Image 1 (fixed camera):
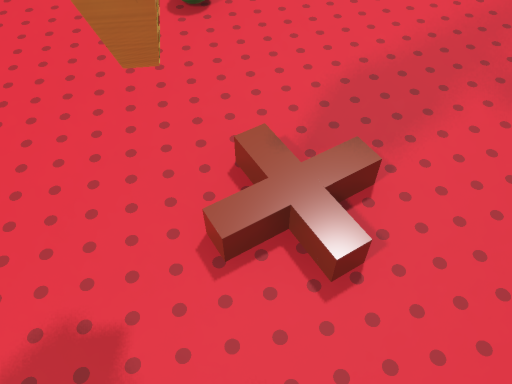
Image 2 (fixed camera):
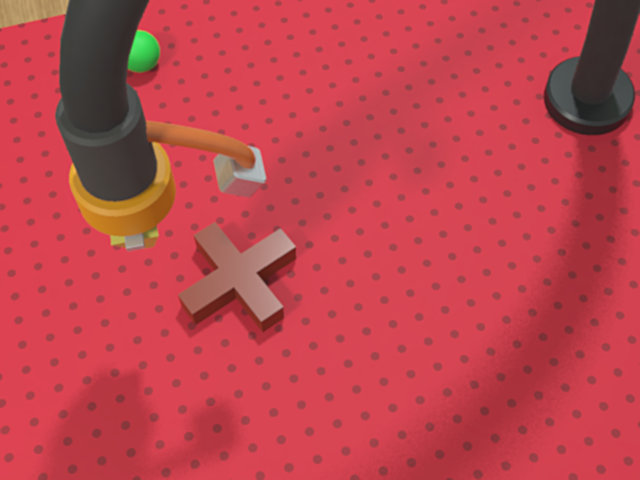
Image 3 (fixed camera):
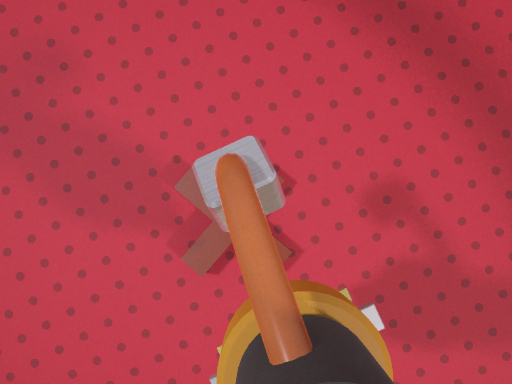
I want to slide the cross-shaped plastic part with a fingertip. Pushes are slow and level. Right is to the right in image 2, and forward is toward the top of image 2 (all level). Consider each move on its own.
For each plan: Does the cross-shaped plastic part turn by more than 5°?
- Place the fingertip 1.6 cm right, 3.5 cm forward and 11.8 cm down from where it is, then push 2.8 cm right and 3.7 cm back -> Yes.
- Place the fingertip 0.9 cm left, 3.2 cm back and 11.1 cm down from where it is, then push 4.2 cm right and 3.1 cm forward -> No.
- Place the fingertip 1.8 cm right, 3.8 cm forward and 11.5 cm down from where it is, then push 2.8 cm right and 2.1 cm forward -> Yes.
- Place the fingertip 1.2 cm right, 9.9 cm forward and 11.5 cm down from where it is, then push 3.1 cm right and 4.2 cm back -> No.
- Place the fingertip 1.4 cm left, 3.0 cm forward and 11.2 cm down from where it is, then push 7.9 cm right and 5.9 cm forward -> Yes.
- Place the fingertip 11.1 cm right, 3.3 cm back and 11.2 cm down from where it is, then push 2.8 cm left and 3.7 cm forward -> No.
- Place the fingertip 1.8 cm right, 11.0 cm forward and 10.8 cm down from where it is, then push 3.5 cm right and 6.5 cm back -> No.
